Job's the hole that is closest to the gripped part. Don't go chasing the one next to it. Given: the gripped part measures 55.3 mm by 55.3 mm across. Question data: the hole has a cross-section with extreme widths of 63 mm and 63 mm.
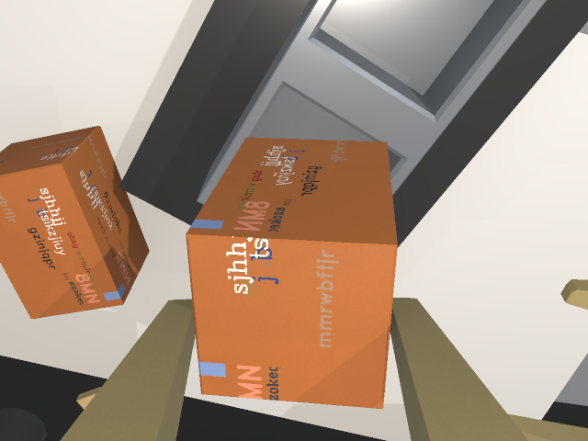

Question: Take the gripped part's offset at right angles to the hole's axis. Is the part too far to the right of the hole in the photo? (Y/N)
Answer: Y
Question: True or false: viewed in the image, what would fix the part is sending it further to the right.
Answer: False
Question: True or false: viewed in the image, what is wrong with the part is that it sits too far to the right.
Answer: True
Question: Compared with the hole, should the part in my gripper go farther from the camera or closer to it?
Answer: It should go farther from the camera.
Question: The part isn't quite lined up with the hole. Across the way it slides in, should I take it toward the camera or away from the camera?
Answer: away
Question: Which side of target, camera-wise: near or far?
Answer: Near.
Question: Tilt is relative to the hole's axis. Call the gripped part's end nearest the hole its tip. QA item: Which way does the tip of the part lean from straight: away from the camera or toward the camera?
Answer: The tip leans 3° away from the camera.
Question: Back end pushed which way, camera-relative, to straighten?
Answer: Away from the camera.
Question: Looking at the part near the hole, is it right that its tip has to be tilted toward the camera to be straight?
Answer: Yes
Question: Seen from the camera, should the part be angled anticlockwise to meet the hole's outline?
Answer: No
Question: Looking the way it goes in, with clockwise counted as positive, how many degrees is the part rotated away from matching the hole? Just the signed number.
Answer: -32
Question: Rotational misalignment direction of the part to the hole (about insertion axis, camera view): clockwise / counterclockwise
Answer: counterclockwise
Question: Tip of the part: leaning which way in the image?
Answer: Right
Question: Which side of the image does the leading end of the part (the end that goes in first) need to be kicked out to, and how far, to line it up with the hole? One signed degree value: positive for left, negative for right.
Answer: 5°
